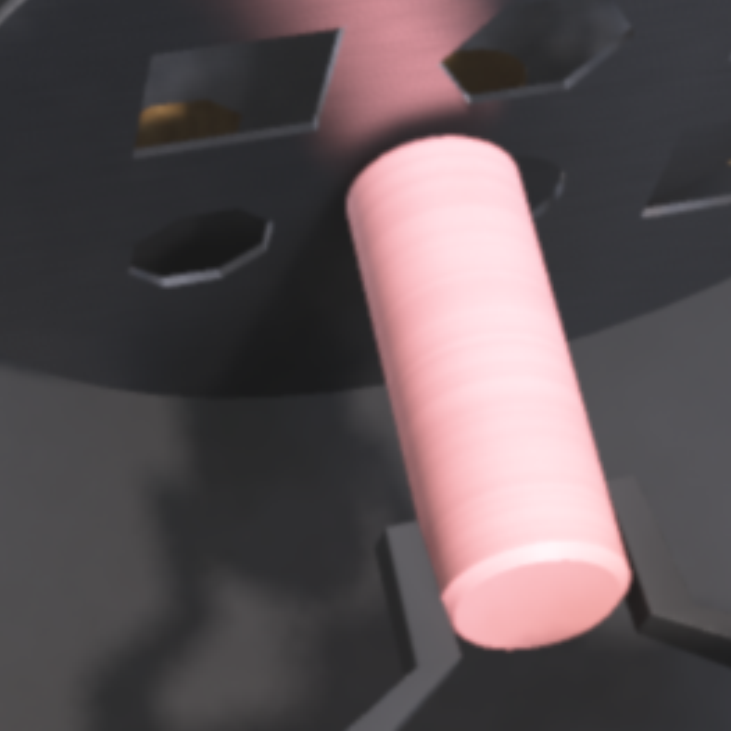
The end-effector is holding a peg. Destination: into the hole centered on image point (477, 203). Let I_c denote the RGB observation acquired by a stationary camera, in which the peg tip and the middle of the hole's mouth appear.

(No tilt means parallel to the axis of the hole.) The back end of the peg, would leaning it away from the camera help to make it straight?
Yes
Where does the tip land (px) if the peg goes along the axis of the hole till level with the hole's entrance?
(424, 166)
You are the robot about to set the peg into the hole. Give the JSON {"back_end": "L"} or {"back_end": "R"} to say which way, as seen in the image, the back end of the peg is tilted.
{"back_end": "L"}
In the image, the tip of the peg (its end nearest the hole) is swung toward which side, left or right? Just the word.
right
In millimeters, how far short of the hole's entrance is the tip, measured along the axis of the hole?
4.0 mm
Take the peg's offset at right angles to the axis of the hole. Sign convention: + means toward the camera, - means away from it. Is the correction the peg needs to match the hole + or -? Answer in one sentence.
The correction is -.
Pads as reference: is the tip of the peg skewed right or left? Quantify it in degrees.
8.4° right
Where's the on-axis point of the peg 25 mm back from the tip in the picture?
(458, 294)
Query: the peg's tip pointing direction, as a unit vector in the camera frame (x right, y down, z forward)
[-0.13, -0.75, 0.65]
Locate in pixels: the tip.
(430, 185)
